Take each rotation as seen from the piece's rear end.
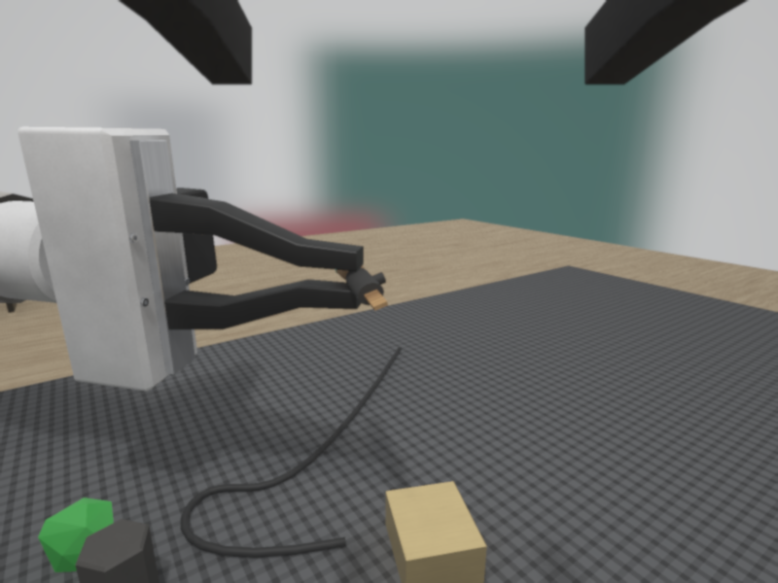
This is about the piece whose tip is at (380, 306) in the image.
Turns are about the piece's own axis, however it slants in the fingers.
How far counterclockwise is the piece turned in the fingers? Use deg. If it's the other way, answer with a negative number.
-18

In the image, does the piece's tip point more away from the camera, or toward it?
Toward
